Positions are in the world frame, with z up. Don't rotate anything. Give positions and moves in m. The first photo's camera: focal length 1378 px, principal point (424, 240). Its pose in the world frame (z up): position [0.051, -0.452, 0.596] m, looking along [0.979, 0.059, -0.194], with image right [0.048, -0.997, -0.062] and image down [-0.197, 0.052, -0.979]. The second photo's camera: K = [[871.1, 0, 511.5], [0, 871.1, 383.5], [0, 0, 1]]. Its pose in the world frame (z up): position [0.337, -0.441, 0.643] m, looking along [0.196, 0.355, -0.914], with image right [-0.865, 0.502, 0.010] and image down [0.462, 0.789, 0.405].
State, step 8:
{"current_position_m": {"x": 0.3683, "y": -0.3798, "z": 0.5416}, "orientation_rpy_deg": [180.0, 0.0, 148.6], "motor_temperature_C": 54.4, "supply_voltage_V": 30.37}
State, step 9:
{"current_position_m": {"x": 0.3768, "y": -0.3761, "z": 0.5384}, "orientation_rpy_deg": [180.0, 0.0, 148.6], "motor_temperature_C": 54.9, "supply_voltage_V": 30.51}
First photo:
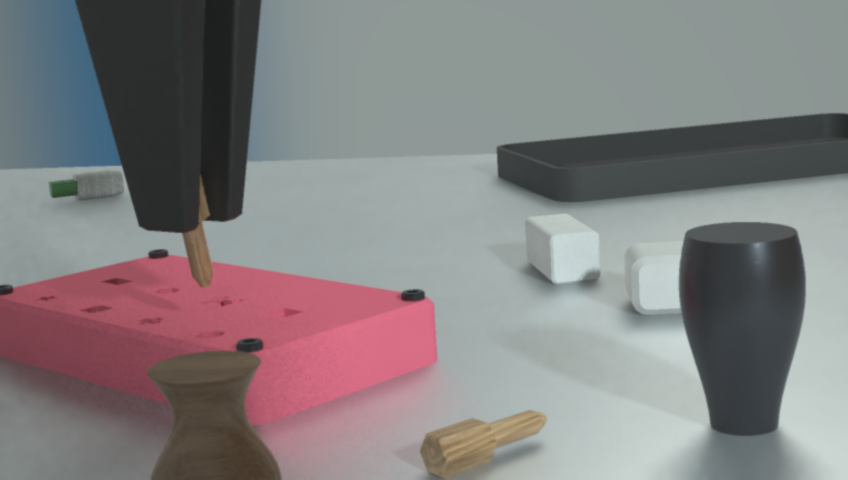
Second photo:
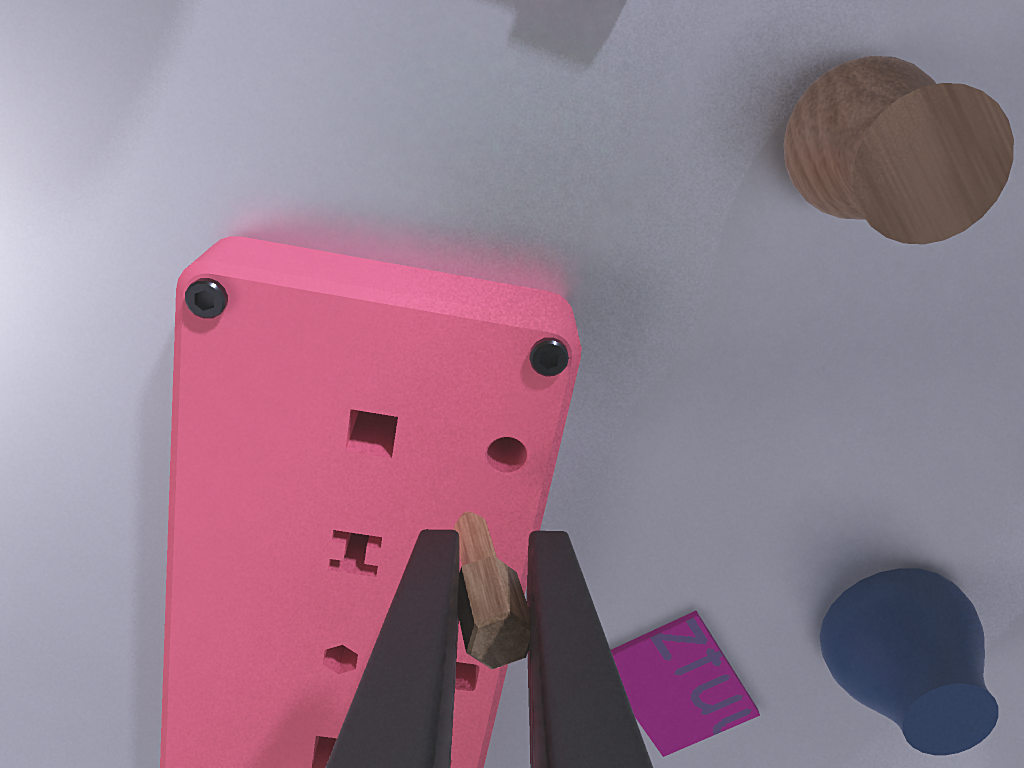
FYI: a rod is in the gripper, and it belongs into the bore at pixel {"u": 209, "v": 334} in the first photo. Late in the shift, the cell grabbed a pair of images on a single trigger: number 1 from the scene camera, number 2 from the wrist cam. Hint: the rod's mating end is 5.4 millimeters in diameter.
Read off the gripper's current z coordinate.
0.5384
